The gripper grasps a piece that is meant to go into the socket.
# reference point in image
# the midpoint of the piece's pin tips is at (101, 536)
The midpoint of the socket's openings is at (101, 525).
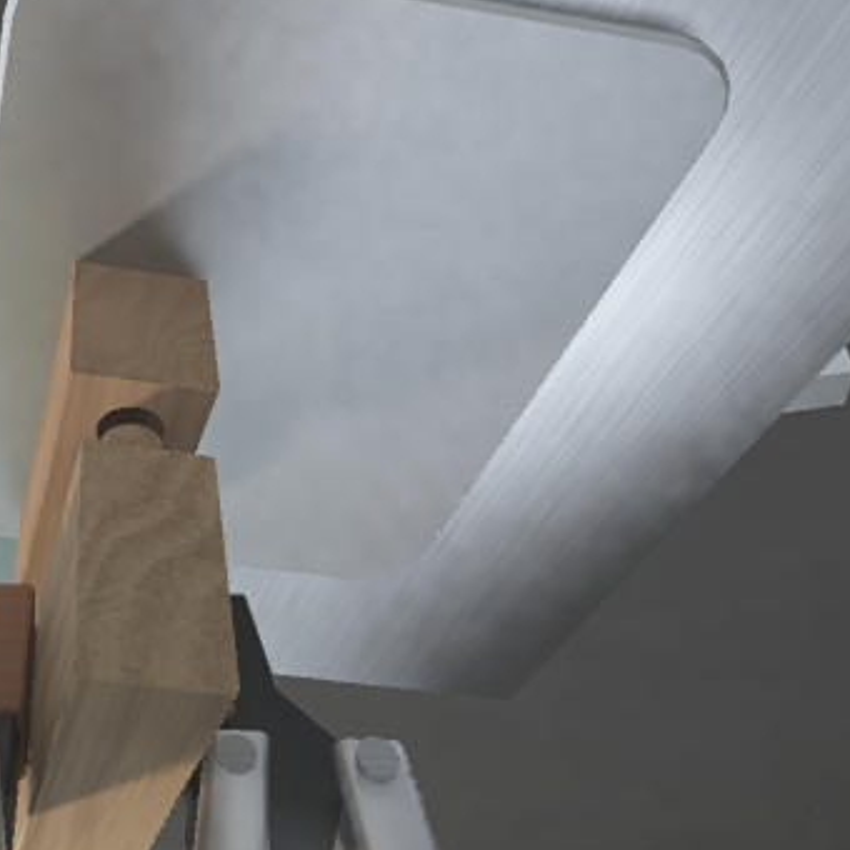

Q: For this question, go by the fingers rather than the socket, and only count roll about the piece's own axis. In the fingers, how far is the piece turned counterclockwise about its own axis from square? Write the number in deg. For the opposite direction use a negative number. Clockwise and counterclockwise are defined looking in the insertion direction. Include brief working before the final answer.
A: Across its leading end, its midline runs from (75, 533) to (127, 539)
Square in the fingers, that would run from (75, 535) to (127, 536)
So it's rolled about 10° clockwise
Answer: -10
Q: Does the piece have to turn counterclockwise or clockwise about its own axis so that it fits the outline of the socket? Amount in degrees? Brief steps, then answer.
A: Across its leading end, its midline runs from (75, 533) to (127, 539)
Matched to the socket, that would run from (75, 533) to (127, 539)
So it's rolled about 0°
Answer: 0 degrees
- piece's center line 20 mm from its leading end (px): (99, 668)
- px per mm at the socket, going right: 6.8
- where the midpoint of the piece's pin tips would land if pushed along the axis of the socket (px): (101, 527)
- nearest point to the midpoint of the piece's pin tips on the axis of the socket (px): (100, 534)
